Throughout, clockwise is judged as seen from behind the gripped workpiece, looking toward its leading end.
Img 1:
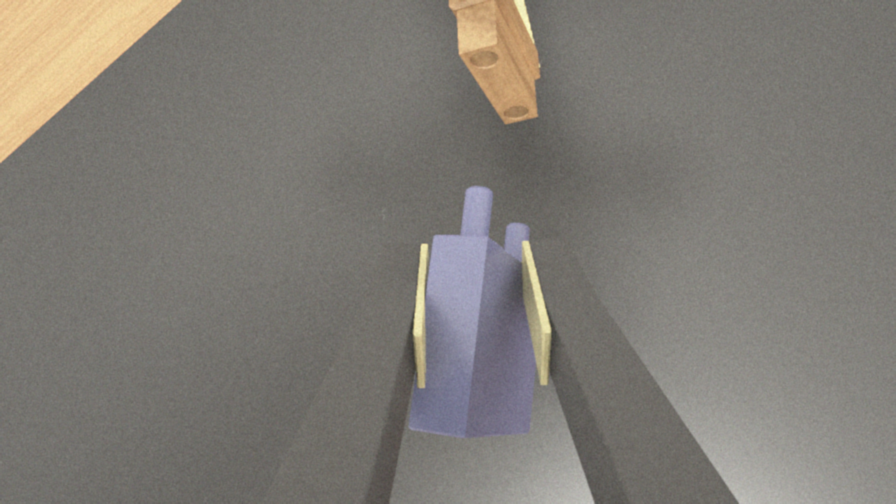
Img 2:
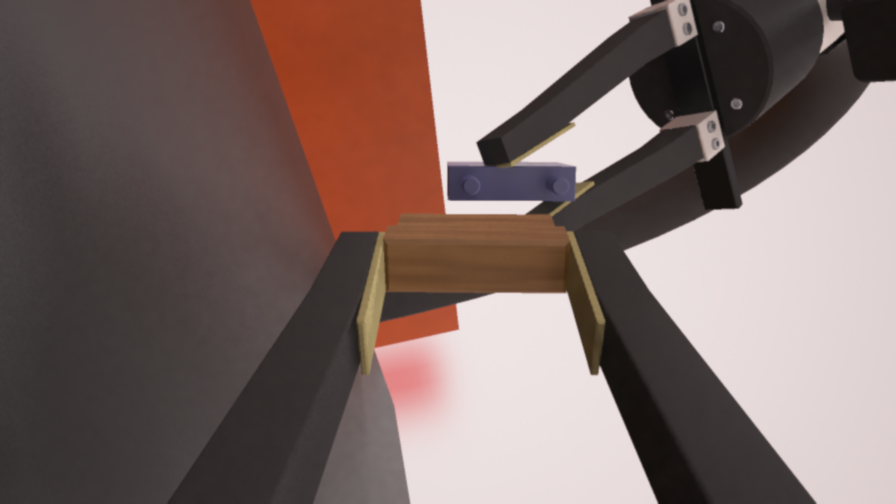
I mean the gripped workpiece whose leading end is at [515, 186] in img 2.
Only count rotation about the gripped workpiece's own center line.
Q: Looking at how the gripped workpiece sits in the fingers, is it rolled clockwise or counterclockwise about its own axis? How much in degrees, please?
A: 22° counterclockwise

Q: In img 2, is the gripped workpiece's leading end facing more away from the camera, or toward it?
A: toward

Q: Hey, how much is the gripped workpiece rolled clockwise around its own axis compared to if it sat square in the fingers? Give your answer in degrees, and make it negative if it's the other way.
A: -22
